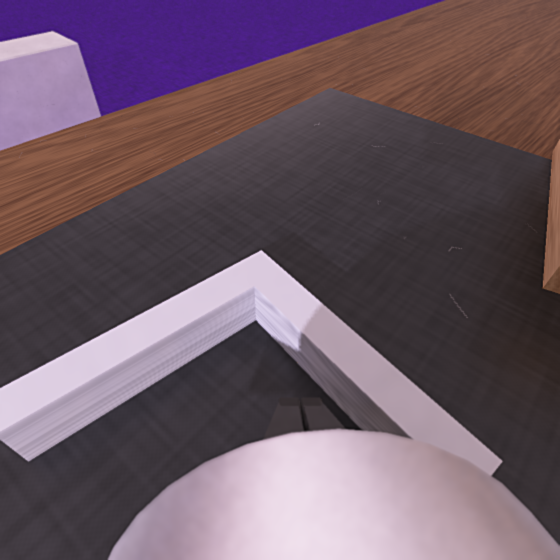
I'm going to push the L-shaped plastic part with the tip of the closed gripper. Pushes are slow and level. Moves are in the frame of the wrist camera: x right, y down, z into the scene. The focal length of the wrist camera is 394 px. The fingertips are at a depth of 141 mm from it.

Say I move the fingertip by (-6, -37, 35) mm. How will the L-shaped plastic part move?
It slides, and turns counterclockwise by about 15° (seen from above).
